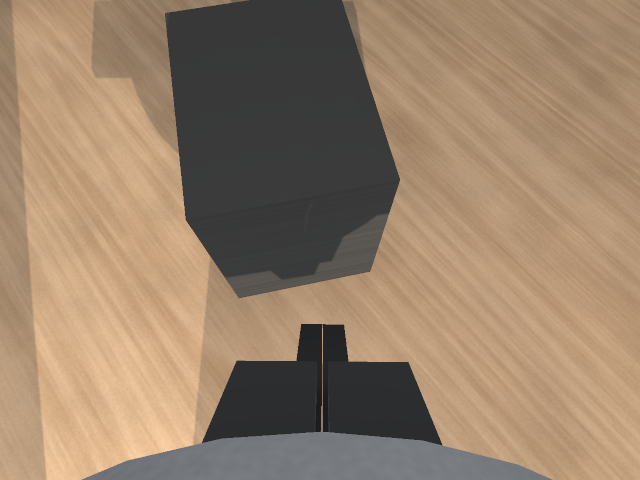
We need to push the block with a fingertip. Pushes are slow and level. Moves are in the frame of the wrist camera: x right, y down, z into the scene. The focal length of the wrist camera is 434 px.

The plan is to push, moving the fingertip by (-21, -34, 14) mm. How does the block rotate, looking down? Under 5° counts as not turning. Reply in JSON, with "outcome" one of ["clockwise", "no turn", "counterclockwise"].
{"outcome": "clockwise"}
